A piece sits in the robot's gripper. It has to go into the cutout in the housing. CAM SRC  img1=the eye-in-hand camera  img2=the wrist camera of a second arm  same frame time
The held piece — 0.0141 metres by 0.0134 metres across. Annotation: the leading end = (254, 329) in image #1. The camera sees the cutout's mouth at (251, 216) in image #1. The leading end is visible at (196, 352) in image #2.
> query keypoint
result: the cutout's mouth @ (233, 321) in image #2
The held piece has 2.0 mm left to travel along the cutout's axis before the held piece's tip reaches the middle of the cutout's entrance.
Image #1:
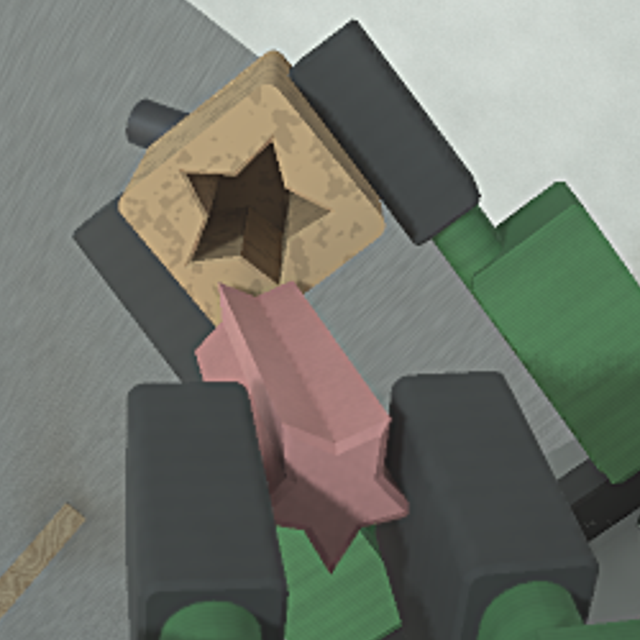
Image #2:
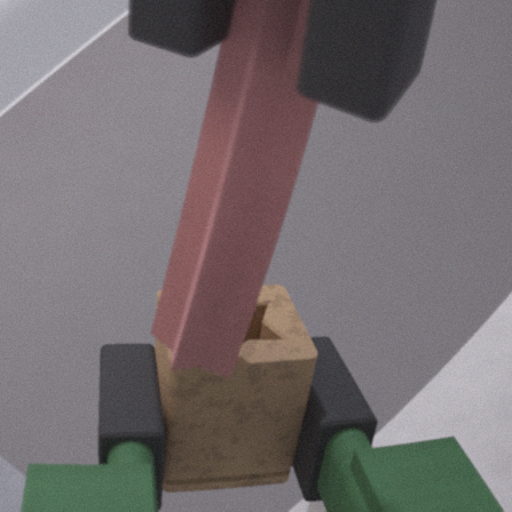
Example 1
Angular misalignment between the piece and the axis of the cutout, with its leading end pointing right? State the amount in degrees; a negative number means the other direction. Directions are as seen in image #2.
-10.3
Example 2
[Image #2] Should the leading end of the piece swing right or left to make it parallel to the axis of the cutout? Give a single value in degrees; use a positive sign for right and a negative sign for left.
10.3
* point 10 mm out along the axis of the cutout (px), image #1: (247, 238)
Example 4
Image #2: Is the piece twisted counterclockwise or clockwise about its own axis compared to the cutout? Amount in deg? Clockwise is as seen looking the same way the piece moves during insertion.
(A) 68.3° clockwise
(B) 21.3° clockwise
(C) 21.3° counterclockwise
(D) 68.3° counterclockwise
B
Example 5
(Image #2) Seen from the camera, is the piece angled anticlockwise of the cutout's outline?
No
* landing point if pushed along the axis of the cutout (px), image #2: (195, 363)
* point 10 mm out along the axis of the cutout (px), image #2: (238, 269)
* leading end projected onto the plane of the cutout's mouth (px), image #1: (255, 323)
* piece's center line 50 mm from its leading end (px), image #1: (322, 467)
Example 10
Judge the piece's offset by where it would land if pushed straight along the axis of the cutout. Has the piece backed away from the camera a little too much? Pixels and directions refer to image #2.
No
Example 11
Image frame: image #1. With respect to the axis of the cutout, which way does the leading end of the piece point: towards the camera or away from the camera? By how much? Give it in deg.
away, 6.3°
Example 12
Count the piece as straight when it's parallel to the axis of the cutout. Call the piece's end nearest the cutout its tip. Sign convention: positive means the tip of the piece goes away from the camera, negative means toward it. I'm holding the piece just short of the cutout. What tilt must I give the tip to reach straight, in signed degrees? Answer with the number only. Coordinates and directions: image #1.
-6.3
